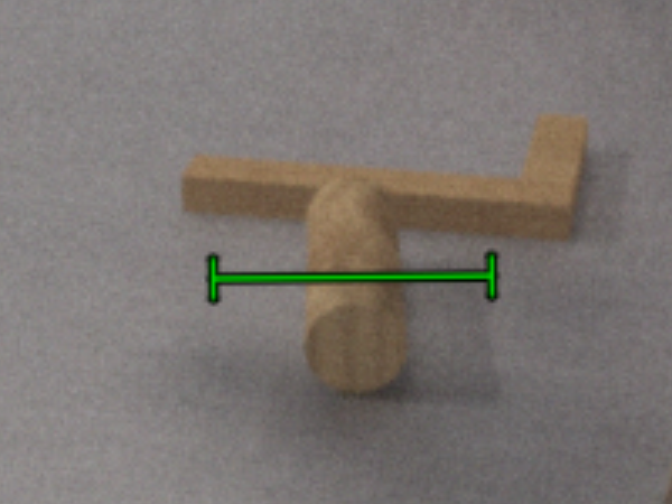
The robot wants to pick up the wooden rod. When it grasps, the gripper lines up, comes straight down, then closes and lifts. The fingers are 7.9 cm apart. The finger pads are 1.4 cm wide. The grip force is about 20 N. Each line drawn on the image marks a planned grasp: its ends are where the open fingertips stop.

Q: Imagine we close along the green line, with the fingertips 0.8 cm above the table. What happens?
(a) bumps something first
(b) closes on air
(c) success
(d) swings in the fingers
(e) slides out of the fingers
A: c
